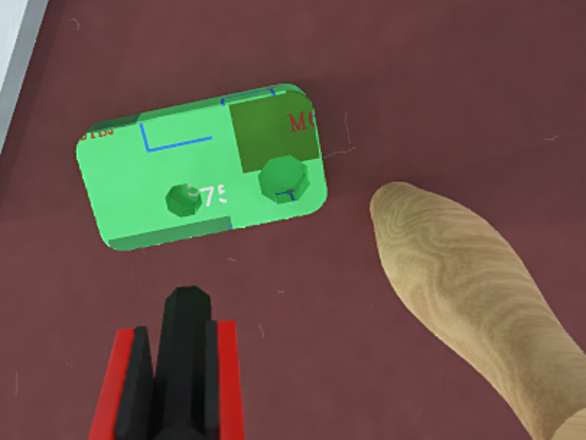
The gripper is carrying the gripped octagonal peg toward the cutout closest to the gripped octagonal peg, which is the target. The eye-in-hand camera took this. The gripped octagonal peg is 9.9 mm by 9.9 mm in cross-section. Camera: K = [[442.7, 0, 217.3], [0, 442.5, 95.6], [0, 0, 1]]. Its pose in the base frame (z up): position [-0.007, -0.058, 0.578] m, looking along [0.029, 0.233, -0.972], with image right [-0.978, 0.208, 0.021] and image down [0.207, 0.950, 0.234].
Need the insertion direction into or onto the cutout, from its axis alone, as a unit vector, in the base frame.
[0.00, 0.00, -1.00]
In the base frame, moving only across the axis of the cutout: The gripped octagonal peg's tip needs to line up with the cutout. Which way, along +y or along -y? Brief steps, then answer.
Move right ≈ -3.7 mm, along [-0.95, 0.30, 0.00]
Move to the far side ≈ -1.5 mm, along [0.30, 0.95, 0.00]
y: -3.7 × 0.3 + -1.5 × 0.95 = -2.5 mm
Final answer: -y
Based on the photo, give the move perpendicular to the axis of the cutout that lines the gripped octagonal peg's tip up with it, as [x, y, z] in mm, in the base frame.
[3.1, -2.5, 0.0]
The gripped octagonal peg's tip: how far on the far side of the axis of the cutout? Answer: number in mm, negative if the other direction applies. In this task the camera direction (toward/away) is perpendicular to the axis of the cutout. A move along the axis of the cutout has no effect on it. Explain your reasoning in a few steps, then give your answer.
Tip at (188, 304), cutout at (183, 200)
Gap along the axis ≈ 46.2 mm
Pushed straight in, it lands at (194, 205)
Its miss has a component of 4.2 px to the far side
Scale that way ≈ 2.83 px/mm
Offset = 4.2 / 2.83 = 1.5 mm
Final answer: 1.5
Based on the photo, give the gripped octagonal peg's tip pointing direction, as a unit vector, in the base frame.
[0.00, 0.00, -1.00]
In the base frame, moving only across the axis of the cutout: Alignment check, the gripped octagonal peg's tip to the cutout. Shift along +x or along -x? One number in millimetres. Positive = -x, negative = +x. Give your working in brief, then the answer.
Move right ≈ -3.7 mm, along [-0.95, 0.30, 0.00]
Move to the far side ≈ -1.5 mm, along [0.30, 0.95, 0.00]
x: -3.7 × -0.95 + -1.5 × 0.3 = 3.1 mm
Final answer: -3.1
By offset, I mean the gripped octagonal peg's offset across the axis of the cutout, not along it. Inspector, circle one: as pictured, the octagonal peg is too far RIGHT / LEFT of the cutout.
Right
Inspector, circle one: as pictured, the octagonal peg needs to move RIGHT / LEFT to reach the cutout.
Left
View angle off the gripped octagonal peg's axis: 39°
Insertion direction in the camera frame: [-0.02, -0.23, 0.97]
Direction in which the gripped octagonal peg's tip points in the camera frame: [-0.02, -0.23, 0.97]
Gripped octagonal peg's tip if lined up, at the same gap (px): (172, 297)
